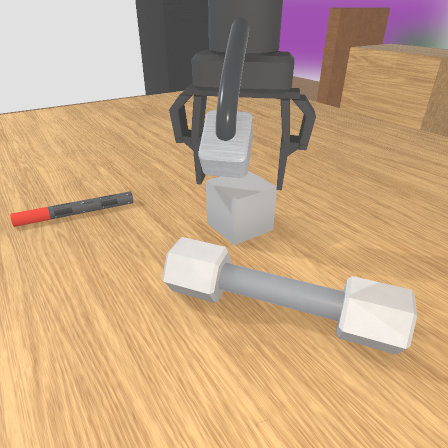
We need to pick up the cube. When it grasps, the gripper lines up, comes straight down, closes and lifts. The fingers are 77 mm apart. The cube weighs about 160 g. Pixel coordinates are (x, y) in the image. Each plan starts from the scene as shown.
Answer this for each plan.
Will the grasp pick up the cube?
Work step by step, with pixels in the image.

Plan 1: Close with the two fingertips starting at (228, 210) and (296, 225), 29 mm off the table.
Way in: a finger hits the cube at (224, 193).
Answer: No.

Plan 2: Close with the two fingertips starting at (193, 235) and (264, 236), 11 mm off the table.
Way in: clear.
The fingers overlap it by 45 mm from their tips.
They meet a corner or a slope.
That's too steep for friction to hold.
Answer: No.

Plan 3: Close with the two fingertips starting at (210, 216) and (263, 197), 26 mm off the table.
Way in: clear.
The fingers overlap it by 30 mm from their tips.
Width at the pads: 56 mm
Once gripped, the pads press on it head-on.
Weight: about 160 g
Center of mass: (240, 205), 2 mm horizontally from the middle of where it's gripped
The pads can hold that.
Answer: Yes.
